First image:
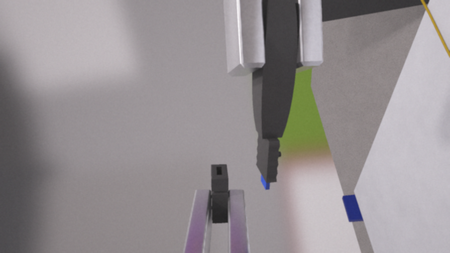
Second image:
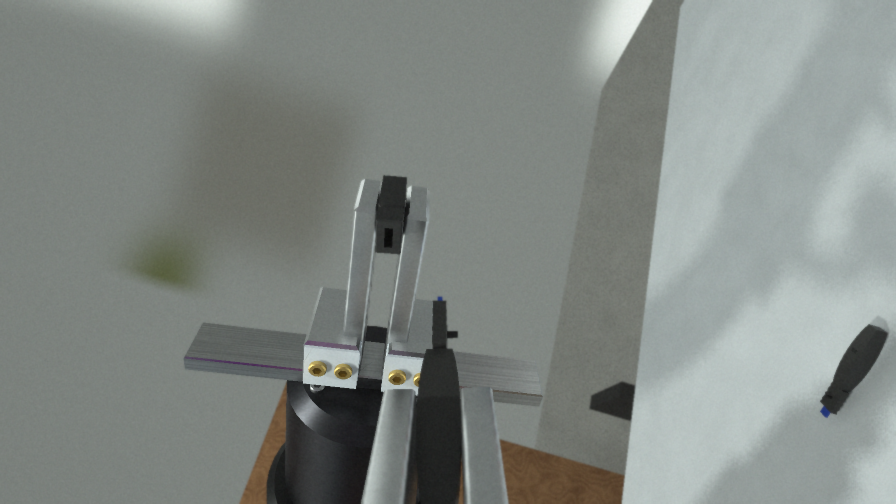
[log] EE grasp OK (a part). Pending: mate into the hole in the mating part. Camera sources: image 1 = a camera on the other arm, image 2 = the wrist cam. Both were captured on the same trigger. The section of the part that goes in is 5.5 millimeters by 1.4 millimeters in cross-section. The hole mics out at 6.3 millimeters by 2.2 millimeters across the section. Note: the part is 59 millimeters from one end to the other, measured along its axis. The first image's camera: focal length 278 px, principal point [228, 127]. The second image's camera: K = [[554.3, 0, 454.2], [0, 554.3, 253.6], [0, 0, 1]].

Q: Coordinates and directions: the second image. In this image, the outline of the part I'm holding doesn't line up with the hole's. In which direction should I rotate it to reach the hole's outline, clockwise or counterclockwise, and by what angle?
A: Clockwise, 7°.
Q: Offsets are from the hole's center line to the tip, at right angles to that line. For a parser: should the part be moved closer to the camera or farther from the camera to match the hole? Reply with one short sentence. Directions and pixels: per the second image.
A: It should be moved closer to the camera.
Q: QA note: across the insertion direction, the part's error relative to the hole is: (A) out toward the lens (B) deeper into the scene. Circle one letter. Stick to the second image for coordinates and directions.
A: B
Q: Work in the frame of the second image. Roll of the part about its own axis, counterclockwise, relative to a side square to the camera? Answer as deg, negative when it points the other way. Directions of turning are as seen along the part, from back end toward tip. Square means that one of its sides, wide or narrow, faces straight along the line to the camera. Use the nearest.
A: 2
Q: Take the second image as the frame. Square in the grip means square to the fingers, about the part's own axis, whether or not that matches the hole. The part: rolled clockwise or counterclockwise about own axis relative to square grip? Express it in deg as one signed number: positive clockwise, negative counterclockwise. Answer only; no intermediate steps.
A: 0
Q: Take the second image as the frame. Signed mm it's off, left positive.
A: -14.9 mm
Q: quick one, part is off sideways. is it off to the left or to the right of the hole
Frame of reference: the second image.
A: to the right
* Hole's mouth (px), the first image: [219, 170]
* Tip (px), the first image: [265, 185]
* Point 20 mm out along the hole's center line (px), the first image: [218, 125]
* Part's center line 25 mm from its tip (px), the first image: [269, 118]
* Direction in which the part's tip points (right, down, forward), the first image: [-0.01, 0.92, 0.40]
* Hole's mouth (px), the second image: [388, 238]
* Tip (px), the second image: [440, 303]
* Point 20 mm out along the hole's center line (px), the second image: [381, 289]
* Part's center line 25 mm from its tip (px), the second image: [439, 375]
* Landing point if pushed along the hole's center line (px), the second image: [440, 292]
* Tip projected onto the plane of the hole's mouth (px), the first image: [264, 196]
